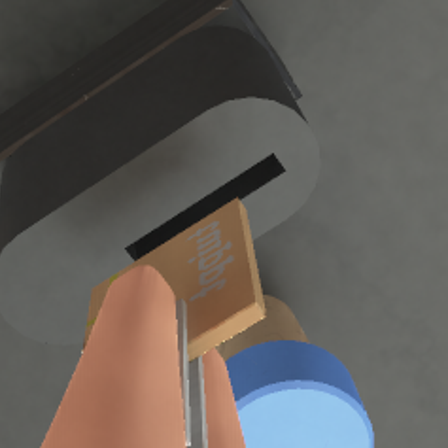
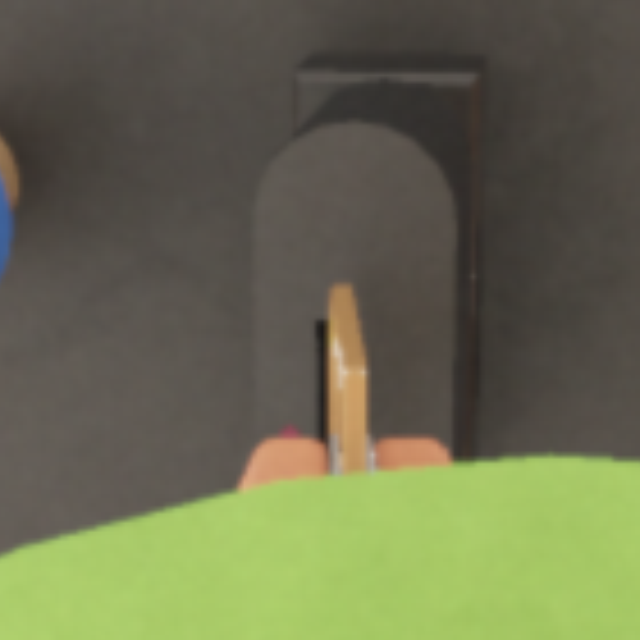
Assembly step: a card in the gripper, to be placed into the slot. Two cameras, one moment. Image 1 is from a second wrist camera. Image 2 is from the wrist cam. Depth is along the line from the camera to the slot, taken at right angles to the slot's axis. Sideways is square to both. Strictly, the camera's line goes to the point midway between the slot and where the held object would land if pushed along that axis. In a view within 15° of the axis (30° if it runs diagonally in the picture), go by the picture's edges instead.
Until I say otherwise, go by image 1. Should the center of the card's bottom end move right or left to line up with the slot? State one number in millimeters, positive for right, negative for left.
6.2

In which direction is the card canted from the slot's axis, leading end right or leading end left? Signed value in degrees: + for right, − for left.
4

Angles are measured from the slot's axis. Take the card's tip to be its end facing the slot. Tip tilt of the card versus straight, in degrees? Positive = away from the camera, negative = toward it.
+8°

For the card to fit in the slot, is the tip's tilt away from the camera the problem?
Yes

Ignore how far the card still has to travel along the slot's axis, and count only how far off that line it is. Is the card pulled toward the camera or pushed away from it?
pushed
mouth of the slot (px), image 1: [204, 210]
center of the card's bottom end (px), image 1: [168, 248]
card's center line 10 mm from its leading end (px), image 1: [168, 279]
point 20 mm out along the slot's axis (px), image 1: [225, 284]
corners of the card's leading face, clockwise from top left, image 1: [92, 287], [237, 196], [246, 208], [100, 299]
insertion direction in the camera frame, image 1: [-0.05, -0.37, 0.93]
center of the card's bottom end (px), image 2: [340, 401]
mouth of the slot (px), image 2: [332, 436]
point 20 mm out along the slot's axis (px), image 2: [308, 500]
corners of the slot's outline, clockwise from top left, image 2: [316, 320], [349, 321], [348, 549], [316, 547]
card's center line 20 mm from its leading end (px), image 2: [348, 461]
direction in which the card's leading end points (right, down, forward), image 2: [-0.02, -0.28, 0.96]
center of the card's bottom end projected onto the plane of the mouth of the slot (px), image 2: [347, 382]
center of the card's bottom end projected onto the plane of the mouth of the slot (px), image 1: [163, 224]

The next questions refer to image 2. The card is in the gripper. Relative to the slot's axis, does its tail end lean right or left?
right

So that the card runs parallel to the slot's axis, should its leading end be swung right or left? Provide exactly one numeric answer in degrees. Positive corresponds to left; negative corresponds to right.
-8

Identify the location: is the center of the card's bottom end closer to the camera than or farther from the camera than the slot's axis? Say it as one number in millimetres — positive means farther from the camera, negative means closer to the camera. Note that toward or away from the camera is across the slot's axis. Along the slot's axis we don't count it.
-6.2

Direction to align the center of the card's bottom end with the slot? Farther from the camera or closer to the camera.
farther
